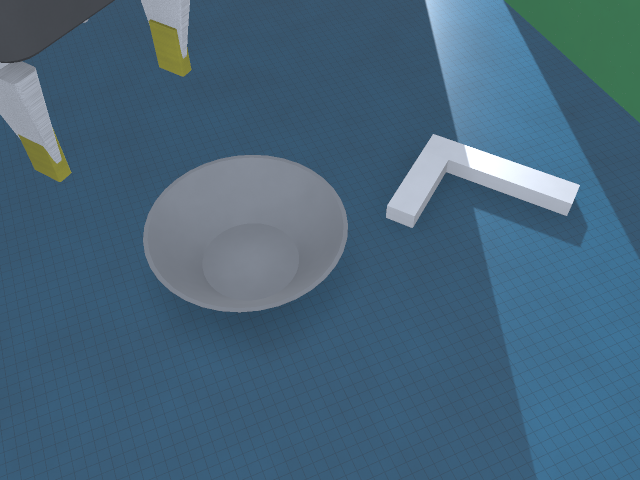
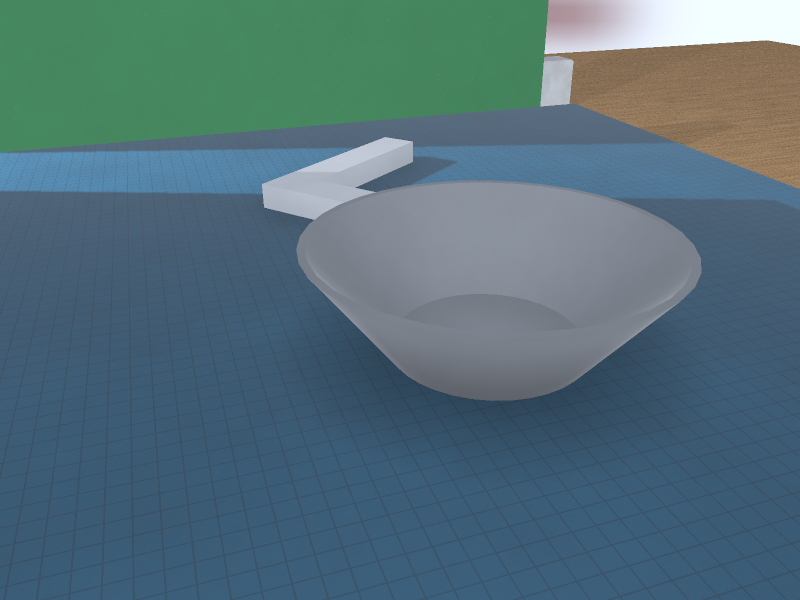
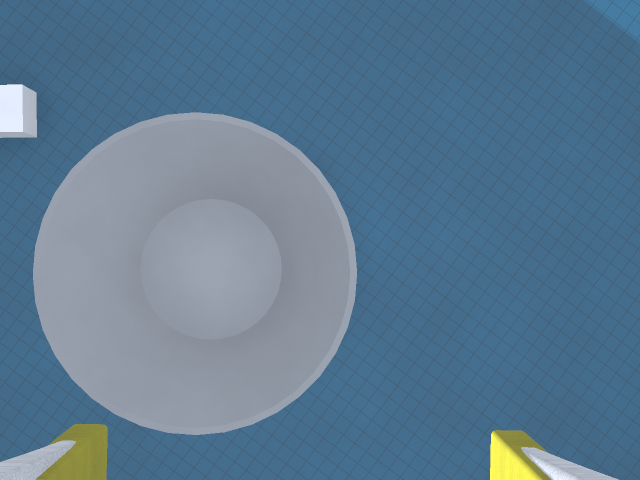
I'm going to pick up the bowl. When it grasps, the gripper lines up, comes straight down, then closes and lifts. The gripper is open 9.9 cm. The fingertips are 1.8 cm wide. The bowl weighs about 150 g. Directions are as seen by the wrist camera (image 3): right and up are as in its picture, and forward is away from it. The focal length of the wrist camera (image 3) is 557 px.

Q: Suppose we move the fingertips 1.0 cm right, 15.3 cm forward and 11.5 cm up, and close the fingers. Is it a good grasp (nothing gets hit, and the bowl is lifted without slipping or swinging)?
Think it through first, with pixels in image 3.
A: Open fingertips: (236, 132) and (421, 137)
Their height above the table: 2.9 cm
Way in: a finger hits the bowl at (230, 117).
Answer: No.
